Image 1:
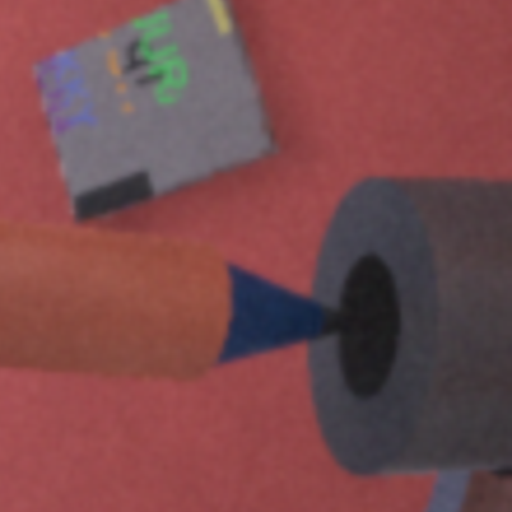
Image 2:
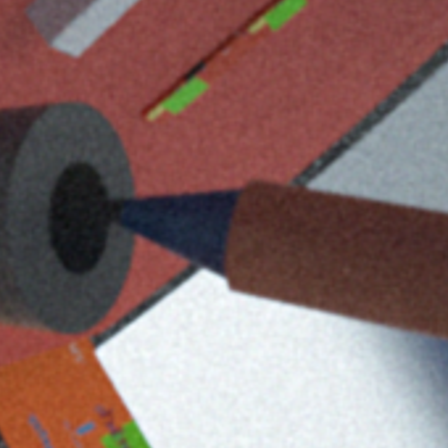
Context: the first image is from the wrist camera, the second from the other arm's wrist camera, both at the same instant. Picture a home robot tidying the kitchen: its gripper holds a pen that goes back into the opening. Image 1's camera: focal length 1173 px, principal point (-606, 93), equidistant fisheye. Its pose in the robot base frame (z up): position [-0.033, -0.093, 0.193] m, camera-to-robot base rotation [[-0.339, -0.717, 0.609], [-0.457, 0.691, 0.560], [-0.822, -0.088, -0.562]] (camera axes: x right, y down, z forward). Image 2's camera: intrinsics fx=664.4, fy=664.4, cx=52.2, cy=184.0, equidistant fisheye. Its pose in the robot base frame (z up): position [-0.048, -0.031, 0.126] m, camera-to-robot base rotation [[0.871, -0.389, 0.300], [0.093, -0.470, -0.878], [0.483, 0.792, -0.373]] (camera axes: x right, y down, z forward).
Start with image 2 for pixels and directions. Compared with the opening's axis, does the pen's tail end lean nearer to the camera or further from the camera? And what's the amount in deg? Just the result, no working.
4.5° further
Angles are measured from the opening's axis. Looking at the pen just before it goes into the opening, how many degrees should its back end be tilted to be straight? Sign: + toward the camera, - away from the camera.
+4.5°
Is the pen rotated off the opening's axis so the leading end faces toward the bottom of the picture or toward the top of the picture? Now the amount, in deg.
10.0° up
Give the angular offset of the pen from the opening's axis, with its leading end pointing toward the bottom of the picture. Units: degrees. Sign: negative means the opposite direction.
-10.0
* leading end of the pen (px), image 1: (347, 323)
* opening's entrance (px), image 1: (366, 326)
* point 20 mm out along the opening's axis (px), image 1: (95, 325)
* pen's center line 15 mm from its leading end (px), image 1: (165, 308)
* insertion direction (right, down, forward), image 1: [0.94, 0.03, -0.33]
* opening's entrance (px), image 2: (81, 218)
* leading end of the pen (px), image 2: (93, 206)
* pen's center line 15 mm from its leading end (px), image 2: (273, 242)
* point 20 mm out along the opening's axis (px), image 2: (325, 219)
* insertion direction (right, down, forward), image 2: [-0.81, 0.02, 0.58]
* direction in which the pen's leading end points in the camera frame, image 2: [-0.84, -0.16, 0.52]
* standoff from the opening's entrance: 0.001 m
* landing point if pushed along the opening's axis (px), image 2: (82, 206)
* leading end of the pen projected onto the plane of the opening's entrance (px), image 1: (360, 323)
